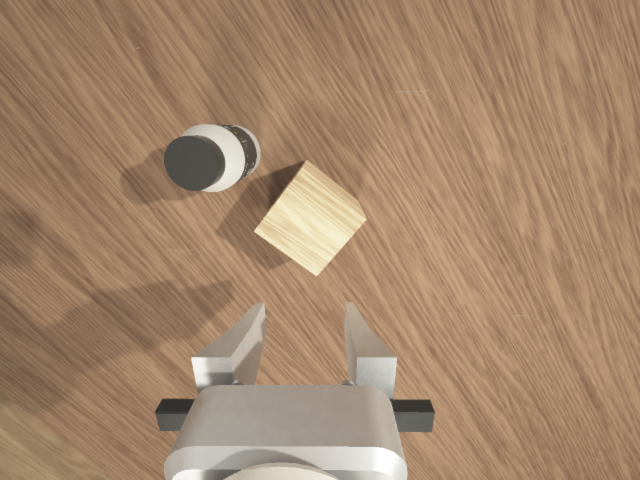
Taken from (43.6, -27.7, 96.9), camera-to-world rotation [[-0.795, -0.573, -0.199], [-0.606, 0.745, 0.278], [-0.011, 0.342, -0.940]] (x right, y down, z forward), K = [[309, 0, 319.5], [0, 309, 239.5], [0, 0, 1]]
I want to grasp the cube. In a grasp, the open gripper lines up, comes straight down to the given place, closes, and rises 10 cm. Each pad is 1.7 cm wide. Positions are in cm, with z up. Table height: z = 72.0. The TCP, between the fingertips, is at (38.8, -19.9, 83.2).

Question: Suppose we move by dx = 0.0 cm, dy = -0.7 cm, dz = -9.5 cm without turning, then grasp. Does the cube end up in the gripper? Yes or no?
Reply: No

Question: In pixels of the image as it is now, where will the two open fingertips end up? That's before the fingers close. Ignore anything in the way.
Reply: (291, 242) and (343, 242)

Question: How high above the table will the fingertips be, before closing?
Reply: 1.8 cm

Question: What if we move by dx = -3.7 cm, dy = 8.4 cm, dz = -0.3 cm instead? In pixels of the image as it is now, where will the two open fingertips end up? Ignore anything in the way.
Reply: (239, 434) and (305, 435)

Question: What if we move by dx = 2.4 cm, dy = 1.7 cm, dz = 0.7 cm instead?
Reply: (203, 321) and (286, 321)

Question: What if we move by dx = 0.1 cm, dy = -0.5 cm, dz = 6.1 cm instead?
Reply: (237, 411) and (363, 411)

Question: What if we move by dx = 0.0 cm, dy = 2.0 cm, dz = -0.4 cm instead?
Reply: (246, 336) and (321, 336)

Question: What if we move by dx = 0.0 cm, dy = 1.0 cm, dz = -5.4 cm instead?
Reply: (271, 280) and (330, 280)

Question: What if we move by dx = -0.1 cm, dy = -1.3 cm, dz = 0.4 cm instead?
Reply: (280, 304) and (363, 304)

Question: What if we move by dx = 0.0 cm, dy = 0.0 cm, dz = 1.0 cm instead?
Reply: (261, 328) and (346, 328)

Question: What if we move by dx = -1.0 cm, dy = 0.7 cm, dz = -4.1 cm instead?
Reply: (283, 296) and (345, 296)
